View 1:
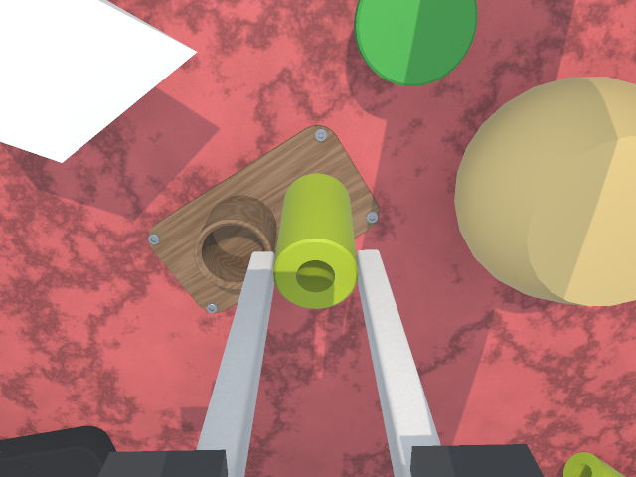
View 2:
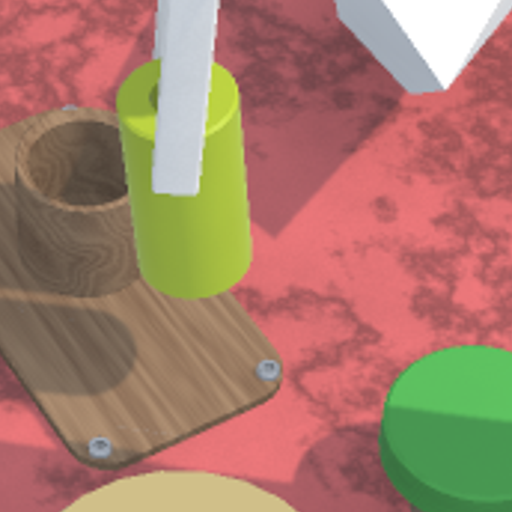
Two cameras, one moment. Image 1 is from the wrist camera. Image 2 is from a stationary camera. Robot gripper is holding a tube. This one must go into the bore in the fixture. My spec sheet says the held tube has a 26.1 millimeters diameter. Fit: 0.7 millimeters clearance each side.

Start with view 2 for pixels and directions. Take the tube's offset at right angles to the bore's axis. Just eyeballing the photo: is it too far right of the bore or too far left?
It's too far right.
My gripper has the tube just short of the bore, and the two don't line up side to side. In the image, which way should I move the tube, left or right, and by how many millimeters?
Left, 26.0 mm
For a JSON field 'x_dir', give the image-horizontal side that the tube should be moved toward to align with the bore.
left
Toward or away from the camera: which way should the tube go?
Away from the camera
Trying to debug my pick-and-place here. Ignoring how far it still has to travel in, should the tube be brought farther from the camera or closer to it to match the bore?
Farther
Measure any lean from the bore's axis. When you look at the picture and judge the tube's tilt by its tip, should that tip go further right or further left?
The tip should go further left.
